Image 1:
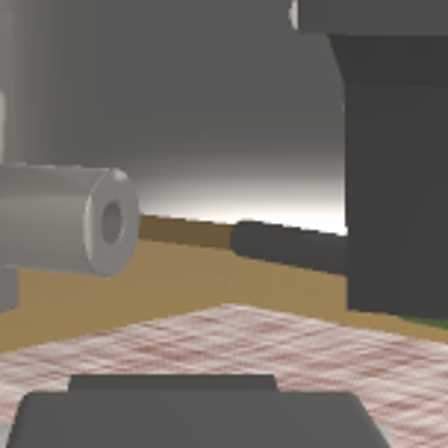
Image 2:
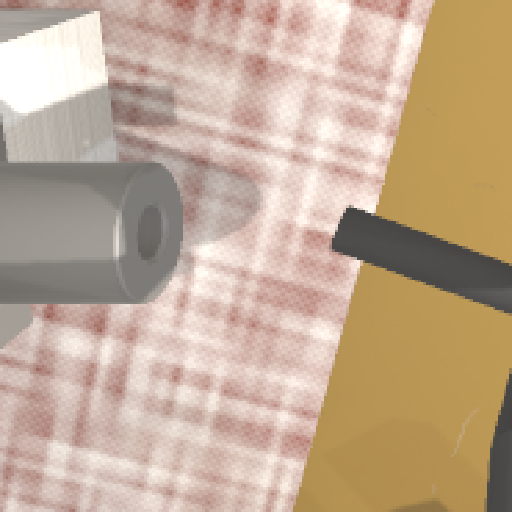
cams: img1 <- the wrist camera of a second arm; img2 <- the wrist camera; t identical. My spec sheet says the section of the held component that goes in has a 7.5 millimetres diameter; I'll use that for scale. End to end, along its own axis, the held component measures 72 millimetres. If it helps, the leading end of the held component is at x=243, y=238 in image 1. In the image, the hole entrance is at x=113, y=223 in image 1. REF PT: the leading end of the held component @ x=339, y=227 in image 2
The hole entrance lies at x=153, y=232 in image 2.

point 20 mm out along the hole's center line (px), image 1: x=200, y=229
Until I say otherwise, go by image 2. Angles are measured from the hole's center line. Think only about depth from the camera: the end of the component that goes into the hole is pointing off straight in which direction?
Toward the camera
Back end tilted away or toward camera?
away
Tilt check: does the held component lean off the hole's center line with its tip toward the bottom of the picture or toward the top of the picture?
up
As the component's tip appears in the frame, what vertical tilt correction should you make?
Tip tilted down
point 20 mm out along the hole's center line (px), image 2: x=279, y=232
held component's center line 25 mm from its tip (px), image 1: x=336, y=254
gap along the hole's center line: 0.029 m
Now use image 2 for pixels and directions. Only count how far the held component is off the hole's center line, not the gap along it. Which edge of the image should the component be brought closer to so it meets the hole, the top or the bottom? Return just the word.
bottom
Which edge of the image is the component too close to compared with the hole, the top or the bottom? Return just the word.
top
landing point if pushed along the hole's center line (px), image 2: x=155, y=227
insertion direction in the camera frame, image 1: [-0.87, -0.05, 0.48]
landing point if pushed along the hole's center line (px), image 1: x=114, y=228
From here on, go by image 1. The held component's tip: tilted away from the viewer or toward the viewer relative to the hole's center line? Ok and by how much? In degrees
away, 22 degrees
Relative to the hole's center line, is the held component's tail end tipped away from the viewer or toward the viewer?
toward
